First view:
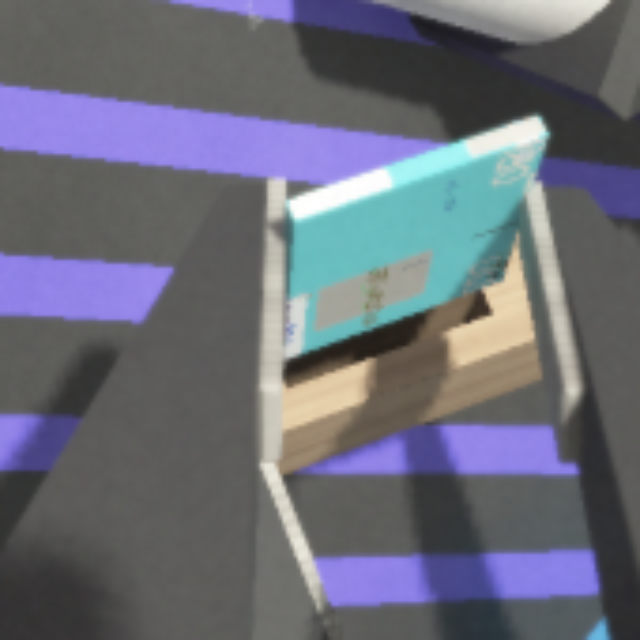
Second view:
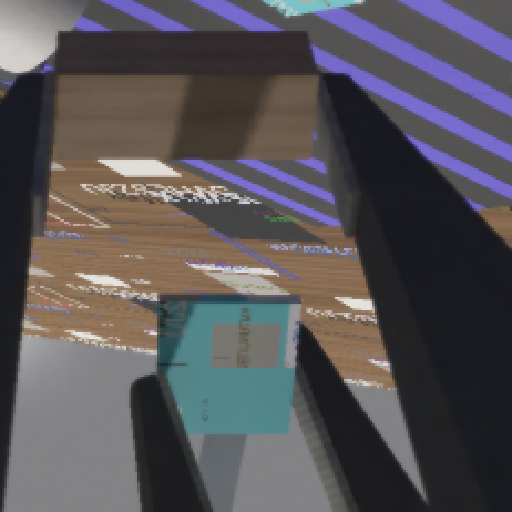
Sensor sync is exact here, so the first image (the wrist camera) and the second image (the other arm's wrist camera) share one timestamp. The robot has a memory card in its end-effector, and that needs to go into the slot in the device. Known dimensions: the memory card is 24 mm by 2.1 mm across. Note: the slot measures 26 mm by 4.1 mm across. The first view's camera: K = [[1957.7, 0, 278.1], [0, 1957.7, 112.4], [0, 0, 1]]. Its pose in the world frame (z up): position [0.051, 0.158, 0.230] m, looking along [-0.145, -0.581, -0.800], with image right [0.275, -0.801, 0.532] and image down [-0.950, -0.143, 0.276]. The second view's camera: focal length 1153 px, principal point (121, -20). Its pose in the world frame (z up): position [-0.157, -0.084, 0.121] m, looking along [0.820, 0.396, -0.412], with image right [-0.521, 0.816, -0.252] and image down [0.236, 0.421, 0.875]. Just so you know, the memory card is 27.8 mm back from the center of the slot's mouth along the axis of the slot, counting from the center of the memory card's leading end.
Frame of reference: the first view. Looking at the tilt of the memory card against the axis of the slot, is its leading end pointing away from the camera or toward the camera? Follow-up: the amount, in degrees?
0.0°
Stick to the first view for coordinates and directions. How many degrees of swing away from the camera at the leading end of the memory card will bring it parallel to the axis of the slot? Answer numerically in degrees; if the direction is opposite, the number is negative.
0.0
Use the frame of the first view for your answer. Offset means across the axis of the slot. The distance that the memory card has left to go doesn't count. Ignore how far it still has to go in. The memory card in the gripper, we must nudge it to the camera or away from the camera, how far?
Away from the camera, 9.1 mm.
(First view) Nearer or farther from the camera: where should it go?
farther
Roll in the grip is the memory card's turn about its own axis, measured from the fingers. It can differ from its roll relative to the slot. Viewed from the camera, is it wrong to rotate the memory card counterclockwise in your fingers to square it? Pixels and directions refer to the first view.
Yes
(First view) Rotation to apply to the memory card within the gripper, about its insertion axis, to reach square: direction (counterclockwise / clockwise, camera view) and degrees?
clockwise, 22.2°
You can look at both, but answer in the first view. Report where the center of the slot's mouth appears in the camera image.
(384, 335)
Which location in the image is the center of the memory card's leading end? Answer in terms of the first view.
(390, 312)
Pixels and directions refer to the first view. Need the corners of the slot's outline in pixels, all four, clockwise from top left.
(273, 357), (479, 283), (494, 314), (286, 389)
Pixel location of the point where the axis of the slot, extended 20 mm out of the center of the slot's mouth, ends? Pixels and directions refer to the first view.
(398, 263)
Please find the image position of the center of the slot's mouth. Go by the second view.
(203, 135)
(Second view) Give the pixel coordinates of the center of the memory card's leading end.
(229, 297)
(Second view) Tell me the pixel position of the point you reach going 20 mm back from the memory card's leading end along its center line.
(224, 383)
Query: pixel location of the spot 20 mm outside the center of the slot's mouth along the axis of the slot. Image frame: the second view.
(200, 231)
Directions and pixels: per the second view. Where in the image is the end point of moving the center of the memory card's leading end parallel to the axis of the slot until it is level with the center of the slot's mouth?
(237, 164)
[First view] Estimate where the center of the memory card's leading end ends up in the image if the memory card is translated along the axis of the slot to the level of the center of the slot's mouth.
(372, 408)
